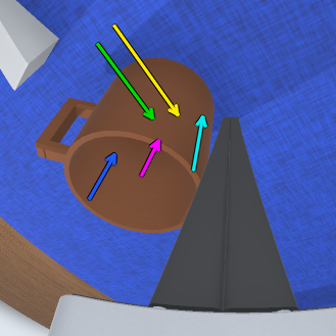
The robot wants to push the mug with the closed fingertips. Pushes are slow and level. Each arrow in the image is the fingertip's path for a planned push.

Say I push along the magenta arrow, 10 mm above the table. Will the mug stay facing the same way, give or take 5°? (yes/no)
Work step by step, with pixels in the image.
The push goes from (141, 175) to (158, 141).
In the image, it goes mostly up.
The center of mass is at (141, 134). Projected to the push's height, it's at (150, 112).
The push's line passes right of the center of mass.
Pushing up, right of the center of mass, turns it counterclockwise.
Answer: no
